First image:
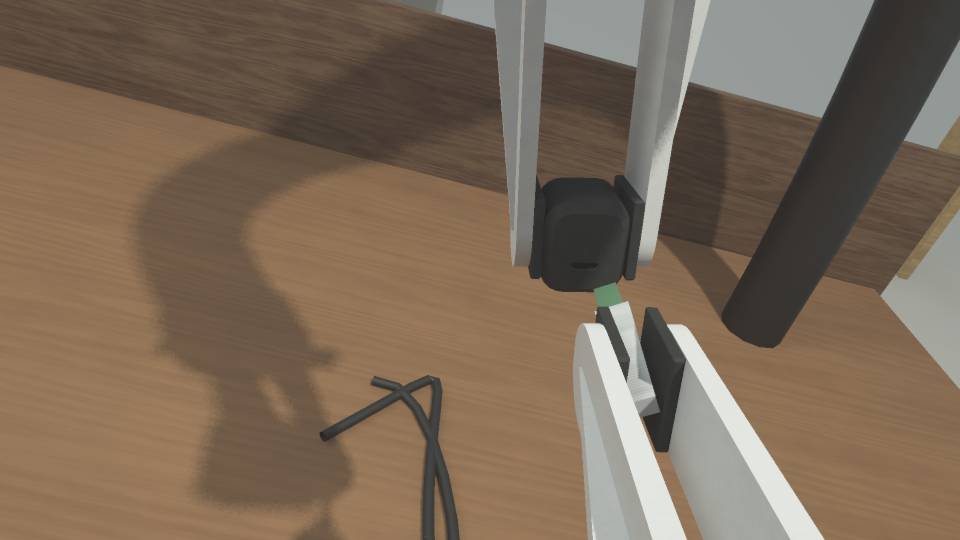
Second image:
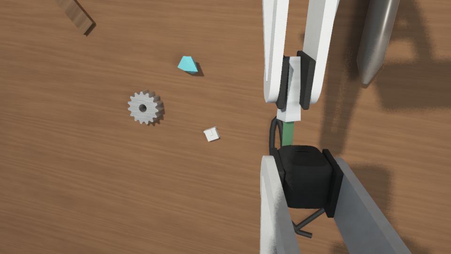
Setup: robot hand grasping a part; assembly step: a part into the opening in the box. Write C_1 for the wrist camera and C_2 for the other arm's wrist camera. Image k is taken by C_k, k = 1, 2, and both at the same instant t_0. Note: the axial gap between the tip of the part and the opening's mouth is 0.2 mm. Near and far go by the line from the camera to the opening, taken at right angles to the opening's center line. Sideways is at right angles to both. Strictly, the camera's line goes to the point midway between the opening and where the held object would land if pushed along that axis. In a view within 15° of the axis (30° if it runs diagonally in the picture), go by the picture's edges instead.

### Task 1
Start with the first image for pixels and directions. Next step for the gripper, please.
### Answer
Tilt the part's back end 7° towards the camera, pivoting on its leading end. Turn it 22° clockwise, as seen from its back end. Shift the part 2.5 mm left and 6.2 mm towards the camera. Then guide it straight in.
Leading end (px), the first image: (604, 286)
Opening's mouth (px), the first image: (584, 266)
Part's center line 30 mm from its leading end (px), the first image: (639, 390)
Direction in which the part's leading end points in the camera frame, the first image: [-0.03, -0.57, 0.82]
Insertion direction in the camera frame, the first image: [-0.01, -0.47, 0.88]
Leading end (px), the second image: (286, 145)
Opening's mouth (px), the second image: (301, 151)
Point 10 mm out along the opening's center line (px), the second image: (304, 126)
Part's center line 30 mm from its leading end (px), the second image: (291, 67)
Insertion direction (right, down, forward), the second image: [-0.02, 0.93, 0.36]
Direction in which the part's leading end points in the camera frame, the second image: [0.00, 0.97, 0.25]
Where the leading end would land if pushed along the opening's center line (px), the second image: (286, 145)
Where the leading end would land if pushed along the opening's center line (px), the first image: (604, 286)
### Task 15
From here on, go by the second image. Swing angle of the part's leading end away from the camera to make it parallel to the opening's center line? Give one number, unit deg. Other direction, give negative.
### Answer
6
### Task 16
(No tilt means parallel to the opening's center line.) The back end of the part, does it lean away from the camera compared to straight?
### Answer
Yes
